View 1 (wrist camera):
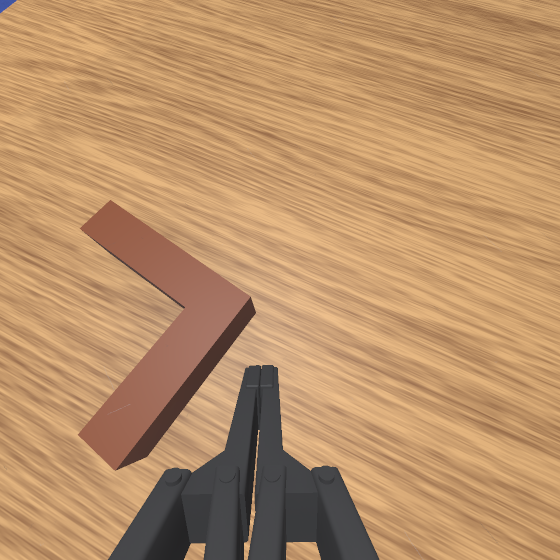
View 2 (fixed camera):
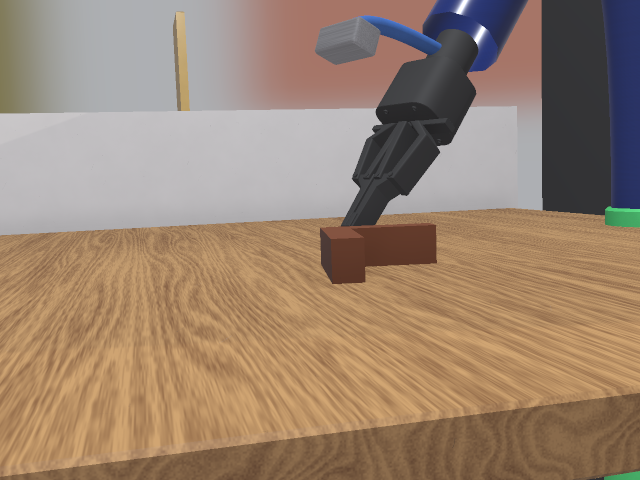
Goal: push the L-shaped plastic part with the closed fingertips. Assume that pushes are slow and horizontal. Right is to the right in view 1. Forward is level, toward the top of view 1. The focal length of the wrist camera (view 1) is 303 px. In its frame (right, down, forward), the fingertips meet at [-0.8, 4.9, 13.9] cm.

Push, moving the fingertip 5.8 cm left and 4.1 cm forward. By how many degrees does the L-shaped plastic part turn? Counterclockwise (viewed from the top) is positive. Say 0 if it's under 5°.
0
